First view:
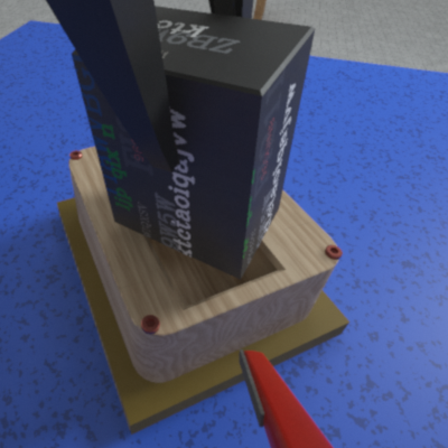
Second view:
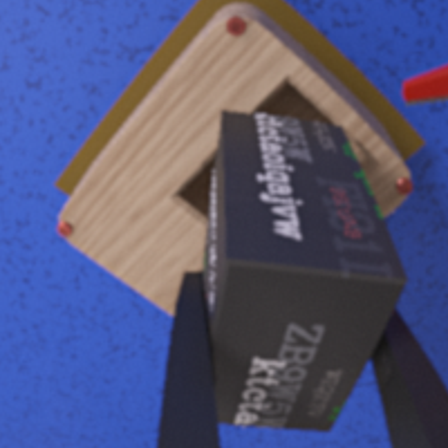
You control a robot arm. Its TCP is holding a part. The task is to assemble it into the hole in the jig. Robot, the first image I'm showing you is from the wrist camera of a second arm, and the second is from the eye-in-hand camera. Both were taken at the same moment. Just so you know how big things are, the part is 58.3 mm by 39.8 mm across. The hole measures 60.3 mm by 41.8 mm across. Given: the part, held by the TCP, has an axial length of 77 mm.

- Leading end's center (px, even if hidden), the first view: (196, 216)
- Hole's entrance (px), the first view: (197, 230)
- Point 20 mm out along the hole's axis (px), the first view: (201, 197)
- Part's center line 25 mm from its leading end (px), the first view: (194, 173)
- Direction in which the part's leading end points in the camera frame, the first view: [0.09, 0.71, 0.70]
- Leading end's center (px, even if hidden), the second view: (268, 191)
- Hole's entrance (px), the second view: (273, 179)
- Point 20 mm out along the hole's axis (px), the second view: (274, 206)
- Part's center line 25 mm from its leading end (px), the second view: (274, 233)
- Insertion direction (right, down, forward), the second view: [0.20, -0.61, 0.76]
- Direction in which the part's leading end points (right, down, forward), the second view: [0.13, -0.67, 0.73]
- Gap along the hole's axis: 0.60 cm
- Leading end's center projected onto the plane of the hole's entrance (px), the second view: (268, 184)
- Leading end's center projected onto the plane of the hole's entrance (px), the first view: (194, 226)
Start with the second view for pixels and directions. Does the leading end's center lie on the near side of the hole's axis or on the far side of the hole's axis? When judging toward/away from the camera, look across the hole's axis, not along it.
Far side
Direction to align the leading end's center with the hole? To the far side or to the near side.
Near side
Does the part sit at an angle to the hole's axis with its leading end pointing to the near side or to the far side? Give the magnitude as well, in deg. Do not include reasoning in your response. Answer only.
5 degrees to the near side
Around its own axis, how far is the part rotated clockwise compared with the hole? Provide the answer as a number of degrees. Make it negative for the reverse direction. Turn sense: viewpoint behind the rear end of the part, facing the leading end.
-34
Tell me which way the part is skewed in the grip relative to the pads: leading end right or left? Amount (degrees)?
7 degrees right
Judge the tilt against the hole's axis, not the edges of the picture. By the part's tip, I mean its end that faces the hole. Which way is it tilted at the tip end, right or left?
left
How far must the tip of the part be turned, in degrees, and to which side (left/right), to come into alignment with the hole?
4 degrees, right
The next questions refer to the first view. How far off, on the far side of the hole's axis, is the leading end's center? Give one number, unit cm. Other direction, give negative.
0.22
